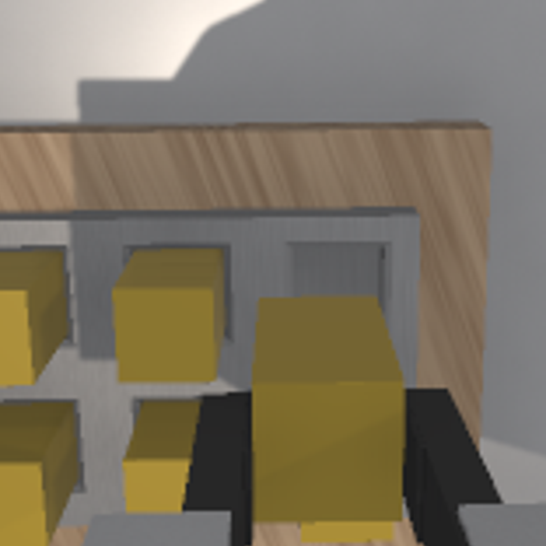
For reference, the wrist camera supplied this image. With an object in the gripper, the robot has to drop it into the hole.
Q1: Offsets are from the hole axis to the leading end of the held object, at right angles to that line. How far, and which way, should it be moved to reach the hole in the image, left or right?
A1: 9.1 mm right

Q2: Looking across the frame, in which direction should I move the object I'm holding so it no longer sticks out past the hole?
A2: To the right.

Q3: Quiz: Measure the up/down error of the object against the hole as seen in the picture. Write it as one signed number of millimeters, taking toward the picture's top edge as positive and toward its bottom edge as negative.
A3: +8.3 mm
